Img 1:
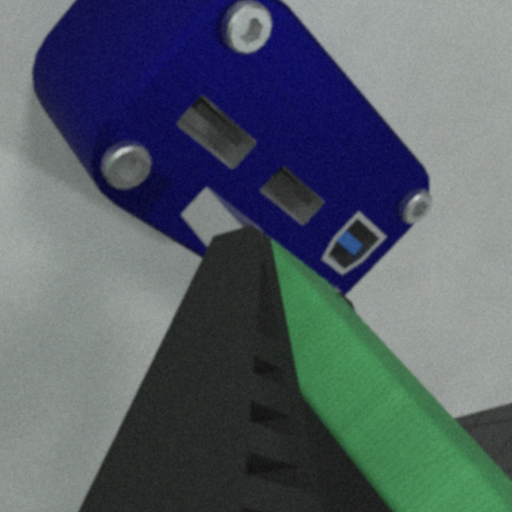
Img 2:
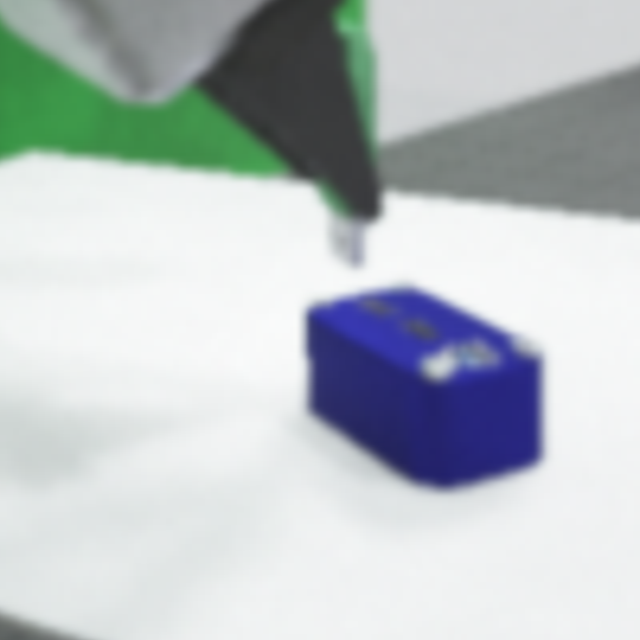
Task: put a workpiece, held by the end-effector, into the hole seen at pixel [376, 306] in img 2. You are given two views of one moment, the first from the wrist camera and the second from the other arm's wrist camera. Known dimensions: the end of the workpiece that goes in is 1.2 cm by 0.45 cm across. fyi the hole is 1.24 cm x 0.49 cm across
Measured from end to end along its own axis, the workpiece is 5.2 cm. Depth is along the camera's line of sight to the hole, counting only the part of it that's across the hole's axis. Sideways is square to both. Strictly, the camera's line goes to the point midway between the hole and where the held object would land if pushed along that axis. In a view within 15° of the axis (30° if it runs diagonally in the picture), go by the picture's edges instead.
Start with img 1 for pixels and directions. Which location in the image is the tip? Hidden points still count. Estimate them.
(220, 220)
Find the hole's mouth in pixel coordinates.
(218, 133)
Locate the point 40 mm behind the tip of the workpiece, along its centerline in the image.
(439, 475)
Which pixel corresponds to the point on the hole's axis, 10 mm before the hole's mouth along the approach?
(256, 173)
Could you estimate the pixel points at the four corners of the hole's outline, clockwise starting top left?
(201, 93), (257, 142), (232, 169), (175, 123)
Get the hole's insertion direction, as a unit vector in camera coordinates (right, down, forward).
[-0.48, -0.60, 0.64]
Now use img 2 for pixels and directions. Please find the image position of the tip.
(346, 262)
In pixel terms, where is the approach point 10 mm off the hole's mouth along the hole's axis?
(375, 263)
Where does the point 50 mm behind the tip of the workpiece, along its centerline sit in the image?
(346, 36)
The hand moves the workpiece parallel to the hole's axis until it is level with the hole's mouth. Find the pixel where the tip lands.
(348, 311)
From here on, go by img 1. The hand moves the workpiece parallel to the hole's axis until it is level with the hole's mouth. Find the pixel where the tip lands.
(181, 172)
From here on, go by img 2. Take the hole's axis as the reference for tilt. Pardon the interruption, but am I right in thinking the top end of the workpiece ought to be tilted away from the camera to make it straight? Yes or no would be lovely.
Yes
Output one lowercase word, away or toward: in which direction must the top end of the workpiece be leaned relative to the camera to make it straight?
away
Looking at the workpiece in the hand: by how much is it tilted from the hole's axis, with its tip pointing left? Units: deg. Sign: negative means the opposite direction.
1.3
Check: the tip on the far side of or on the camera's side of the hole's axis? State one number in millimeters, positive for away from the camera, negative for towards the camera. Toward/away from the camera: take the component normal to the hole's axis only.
-3.1
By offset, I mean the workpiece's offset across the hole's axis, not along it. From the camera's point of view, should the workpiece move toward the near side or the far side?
Toward the far side.
